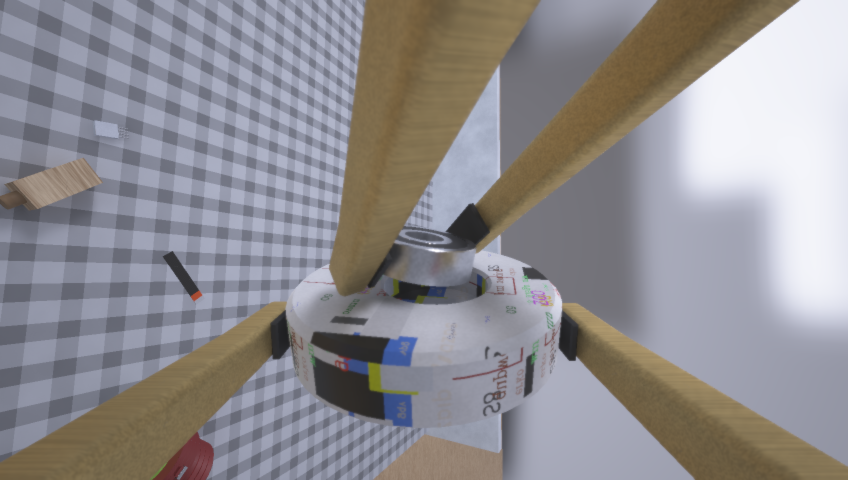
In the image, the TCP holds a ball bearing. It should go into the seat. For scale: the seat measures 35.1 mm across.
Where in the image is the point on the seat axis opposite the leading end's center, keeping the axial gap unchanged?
(435, 265)
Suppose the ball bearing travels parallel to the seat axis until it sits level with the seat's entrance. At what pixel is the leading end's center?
(419, 282)
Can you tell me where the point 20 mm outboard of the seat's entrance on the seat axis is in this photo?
(435, 222)
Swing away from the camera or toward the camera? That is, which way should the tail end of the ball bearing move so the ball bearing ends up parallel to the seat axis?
Toward
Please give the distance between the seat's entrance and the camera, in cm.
11.9 cm
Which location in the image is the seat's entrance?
(435, 280)
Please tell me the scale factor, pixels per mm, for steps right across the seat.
2.9
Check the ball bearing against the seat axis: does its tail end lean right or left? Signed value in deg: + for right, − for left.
10
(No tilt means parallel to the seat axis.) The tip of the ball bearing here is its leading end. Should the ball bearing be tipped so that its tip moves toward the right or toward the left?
Its tip should move toward the right.
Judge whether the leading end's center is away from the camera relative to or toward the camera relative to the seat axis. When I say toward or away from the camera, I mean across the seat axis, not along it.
Toward
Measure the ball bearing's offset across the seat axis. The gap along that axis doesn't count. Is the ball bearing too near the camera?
Yes
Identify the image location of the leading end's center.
(419, 267)
